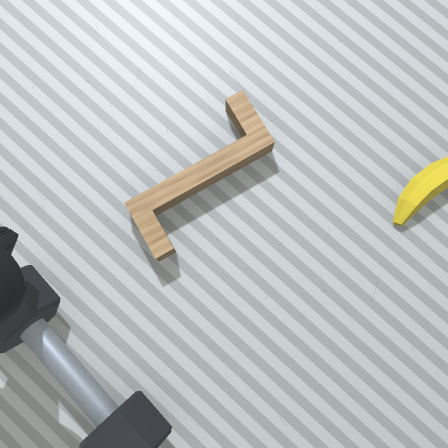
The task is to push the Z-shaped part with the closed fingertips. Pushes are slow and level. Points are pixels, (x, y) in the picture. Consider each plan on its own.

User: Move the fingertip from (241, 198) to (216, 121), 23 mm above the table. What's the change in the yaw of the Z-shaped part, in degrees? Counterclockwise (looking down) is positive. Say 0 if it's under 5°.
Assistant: 29

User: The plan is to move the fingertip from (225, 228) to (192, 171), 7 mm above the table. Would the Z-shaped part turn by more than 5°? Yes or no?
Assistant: Yes

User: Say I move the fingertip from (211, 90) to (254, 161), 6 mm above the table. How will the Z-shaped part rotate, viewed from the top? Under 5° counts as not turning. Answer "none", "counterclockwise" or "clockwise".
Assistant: clockwise

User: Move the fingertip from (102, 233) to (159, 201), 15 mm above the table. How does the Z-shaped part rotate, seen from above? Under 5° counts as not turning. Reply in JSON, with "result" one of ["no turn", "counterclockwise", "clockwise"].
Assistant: {"result": "no turn"}

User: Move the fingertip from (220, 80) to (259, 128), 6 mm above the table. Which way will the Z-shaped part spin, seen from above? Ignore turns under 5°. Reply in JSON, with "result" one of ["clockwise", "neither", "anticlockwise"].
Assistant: {"result": "clockwise"}

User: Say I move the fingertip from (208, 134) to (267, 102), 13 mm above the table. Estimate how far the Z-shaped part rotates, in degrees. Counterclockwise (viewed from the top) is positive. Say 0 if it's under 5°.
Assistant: -10
